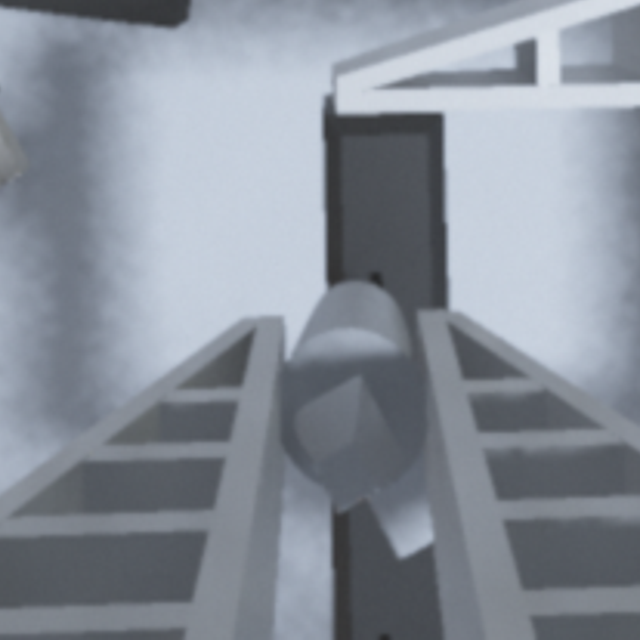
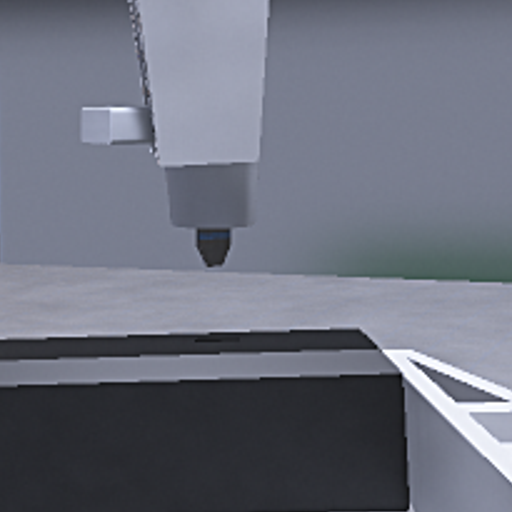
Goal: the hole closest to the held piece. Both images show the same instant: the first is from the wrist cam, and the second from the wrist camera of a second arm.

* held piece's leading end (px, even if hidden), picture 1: (358, 318)
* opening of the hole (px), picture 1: (376, 296)
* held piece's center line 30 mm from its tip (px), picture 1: (349, 432)
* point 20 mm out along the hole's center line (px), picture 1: (381, 361)
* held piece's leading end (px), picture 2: (214, 266)
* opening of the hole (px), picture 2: (217, 340)
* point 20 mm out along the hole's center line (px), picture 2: (210, 159)
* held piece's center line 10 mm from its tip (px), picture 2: (212, 177)
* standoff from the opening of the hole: 7.7 mm
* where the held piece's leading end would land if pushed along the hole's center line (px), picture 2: (216, 335)
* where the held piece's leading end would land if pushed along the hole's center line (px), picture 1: (357, 294)

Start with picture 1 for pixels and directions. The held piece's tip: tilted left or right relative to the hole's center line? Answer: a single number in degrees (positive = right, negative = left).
2

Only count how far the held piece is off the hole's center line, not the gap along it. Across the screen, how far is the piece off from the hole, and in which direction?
2.0 mm to the left

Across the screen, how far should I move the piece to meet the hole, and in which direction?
2.0 mm to the right

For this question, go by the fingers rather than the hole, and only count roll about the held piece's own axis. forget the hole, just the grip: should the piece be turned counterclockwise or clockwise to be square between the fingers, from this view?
clockwise

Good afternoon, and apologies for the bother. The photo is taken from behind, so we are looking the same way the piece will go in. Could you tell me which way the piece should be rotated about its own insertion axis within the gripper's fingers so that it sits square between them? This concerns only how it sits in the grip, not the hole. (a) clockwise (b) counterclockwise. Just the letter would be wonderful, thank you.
a

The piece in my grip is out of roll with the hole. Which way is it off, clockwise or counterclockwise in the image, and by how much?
Counterclockwise, by 27°.
